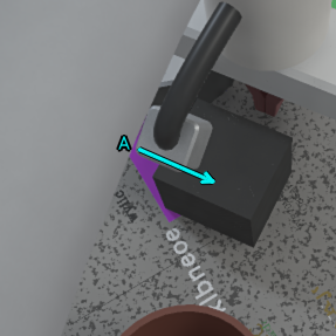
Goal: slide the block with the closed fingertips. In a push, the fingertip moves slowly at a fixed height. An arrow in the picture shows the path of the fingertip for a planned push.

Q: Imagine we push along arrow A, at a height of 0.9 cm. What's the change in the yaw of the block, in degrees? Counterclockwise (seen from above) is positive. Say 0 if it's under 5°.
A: 0
